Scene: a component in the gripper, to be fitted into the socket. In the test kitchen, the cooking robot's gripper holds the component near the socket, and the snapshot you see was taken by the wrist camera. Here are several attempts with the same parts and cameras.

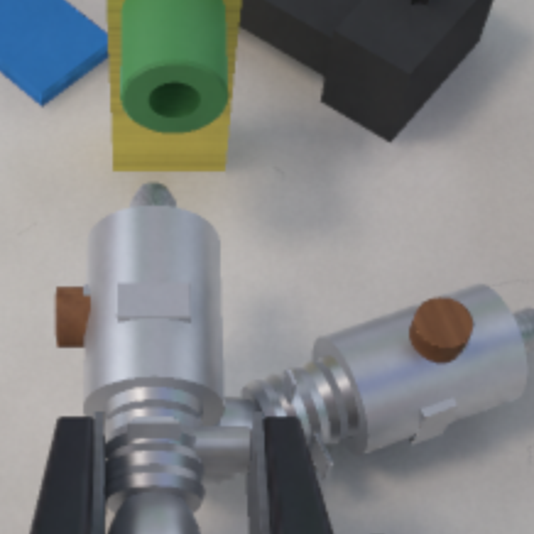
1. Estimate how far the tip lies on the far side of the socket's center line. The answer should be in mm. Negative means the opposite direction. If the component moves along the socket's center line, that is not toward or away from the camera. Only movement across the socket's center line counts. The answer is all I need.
5.2
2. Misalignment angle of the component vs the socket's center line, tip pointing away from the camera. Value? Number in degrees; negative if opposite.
0
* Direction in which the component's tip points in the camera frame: [0.00, -0.91, 0.41]
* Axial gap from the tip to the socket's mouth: 9.4 mm

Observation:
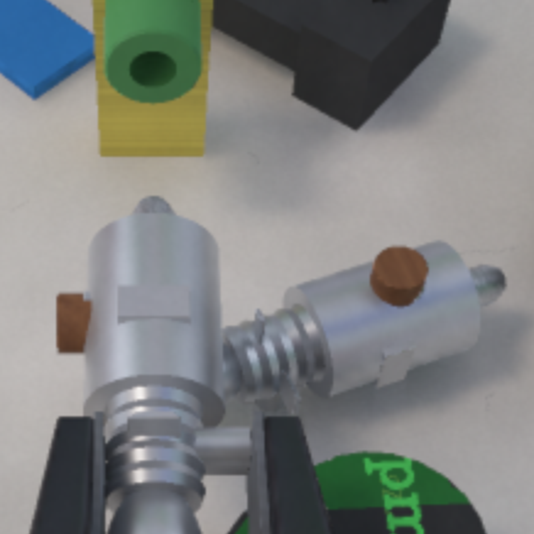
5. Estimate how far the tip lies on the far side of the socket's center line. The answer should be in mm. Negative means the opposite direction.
0.0
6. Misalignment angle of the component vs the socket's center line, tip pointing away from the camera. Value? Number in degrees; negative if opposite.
0
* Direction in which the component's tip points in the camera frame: [0.00, -0.88, 0.47]
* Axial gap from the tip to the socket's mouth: 23.1 mm

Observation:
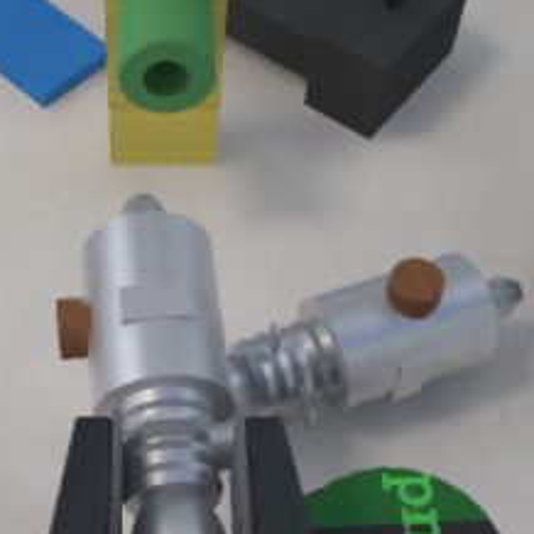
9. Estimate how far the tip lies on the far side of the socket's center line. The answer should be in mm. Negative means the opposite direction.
-0.1
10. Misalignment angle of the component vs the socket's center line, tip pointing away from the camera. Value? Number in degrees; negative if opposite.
-1
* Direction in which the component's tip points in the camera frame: [-0.09, -0.89, 0.46]
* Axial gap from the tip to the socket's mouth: 20.8 mm

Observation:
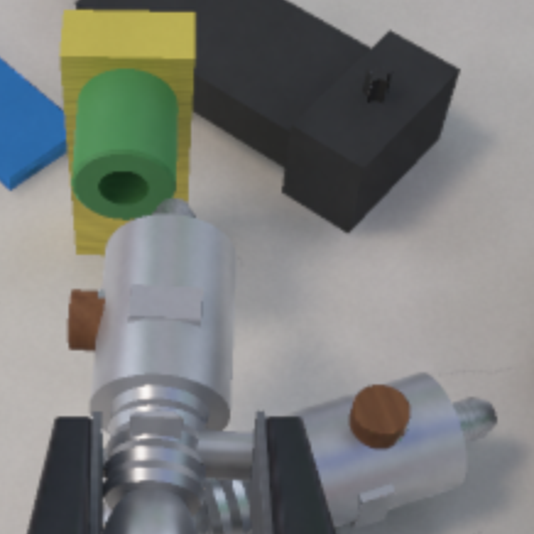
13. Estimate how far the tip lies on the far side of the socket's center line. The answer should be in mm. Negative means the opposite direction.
0.3
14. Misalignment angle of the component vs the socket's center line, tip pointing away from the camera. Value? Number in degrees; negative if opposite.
1
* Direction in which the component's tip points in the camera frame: [0.07, -0.87, 0.48]
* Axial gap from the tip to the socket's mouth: 2.6 mm

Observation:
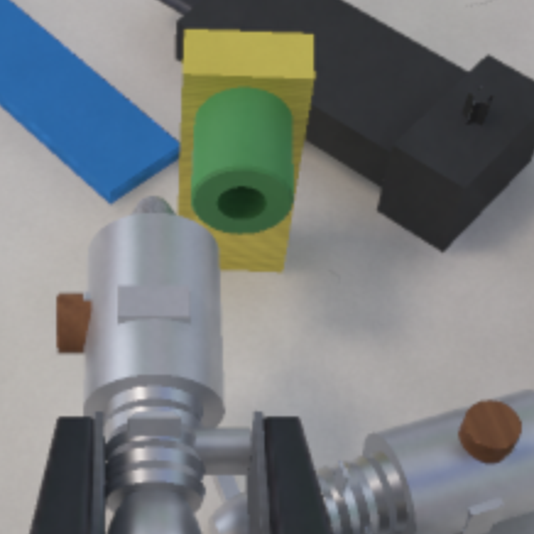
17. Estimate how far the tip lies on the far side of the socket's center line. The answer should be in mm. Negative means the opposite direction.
-3.6
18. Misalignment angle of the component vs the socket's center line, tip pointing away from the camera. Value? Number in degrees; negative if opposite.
0
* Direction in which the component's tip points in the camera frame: [0.00, -0.88, 0.47]
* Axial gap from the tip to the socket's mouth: 4.0 mm

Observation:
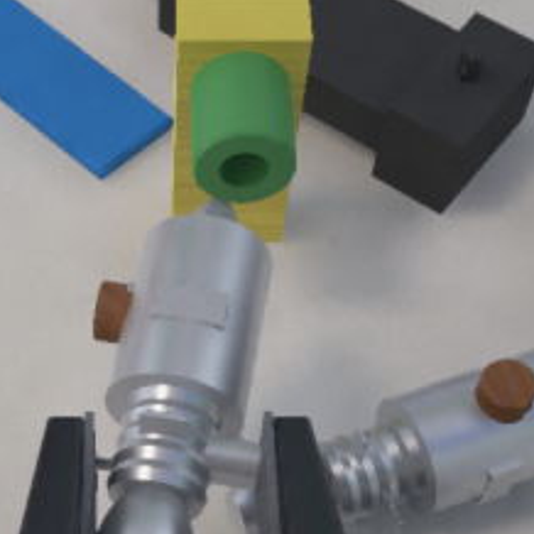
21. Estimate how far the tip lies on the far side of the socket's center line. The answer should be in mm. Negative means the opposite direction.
0.3
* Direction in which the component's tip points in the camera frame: [0.19, -0.87, 0.46]
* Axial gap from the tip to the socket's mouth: 5.6 mm

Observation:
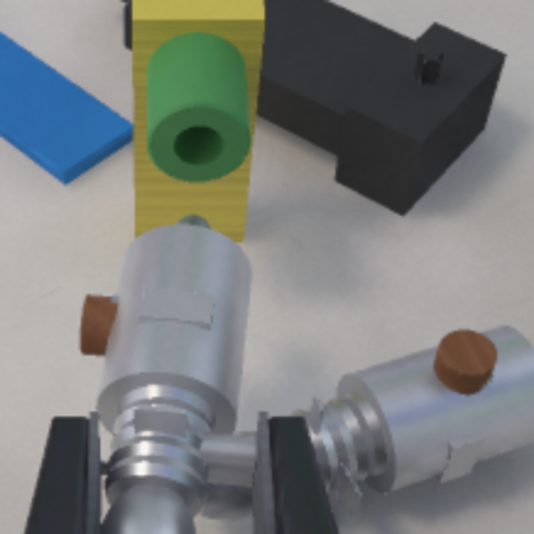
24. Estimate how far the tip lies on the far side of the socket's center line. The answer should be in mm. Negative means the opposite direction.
5.7
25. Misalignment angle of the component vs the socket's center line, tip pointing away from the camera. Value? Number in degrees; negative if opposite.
0
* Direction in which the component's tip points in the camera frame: [0.13, -0.83, 0.55]
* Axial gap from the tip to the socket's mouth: 8.1 mm

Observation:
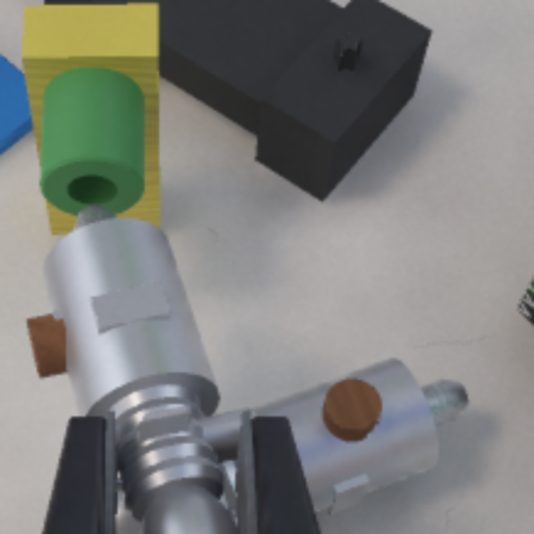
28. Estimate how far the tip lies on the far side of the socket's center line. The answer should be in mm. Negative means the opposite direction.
-0.1
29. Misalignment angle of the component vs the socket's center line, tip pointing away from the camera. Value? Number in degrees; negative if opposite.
8
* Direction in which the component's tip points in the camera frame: [-0.24, -0.85, 0.47]
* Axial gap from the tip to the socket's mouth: 3.7 mm
